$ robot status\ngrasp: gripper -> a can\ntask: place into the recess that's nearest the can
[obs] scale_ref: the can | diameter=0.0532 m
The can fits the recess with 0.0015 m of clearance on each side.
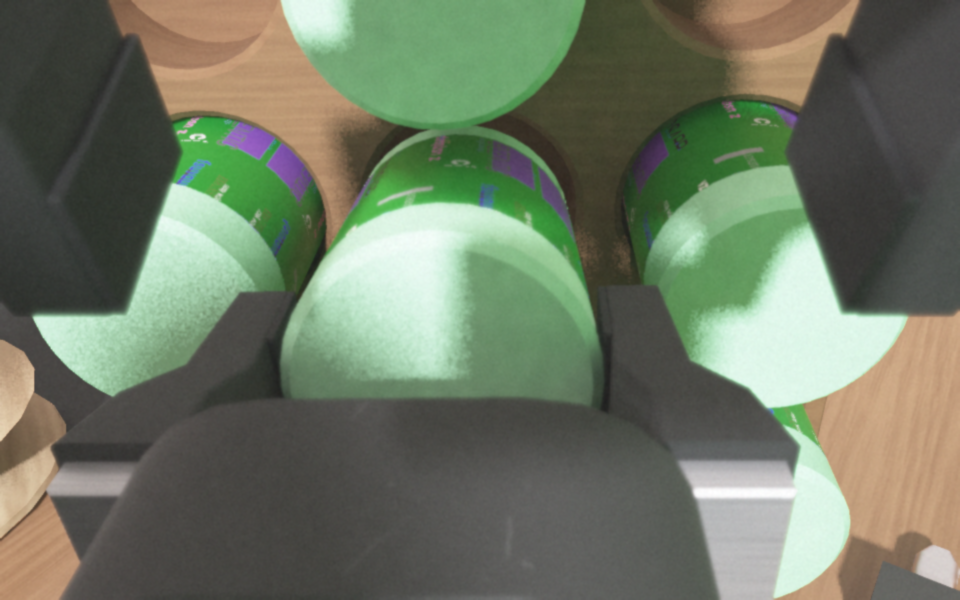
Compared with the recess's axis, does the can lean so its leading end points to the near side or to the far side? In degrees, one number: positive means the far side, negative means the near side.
8
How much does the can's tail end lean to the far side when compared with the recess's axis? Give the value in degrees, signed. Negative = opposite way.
-8
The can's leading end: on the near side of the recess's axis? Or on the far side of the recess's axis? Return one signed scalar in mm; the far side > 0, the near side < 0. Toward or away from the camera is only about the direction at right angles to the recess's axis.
-1.6
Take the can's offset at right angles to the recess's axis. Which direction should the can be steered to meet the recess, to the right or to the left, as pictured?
It should be steered to the right.
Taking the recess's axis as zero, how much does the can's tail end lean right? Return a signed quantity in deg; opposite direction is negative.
0
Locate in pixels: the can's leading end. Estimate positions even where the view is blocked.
(463, 228)
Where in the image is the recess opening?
(471, 212)
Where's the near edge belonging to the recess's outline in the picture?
(486, 111)
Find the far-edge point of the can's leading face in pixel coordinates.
(450, 315)
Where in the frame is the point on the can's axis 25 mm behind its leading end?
(458, 265)
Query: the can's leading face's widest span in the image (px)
194
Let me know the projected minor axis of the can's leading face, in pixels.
183
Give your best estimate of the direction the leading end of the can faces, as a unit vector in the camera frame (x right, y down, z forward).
[0.02, -0.40, 0.91]
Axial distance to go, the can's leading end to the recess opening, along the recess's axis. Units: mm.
13.3 mm
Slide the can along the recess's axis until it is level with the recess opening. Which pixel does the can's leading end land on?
(466, 205)
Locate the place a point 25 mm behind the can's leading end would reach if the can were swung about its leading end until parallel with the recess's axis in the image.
(455, 279)
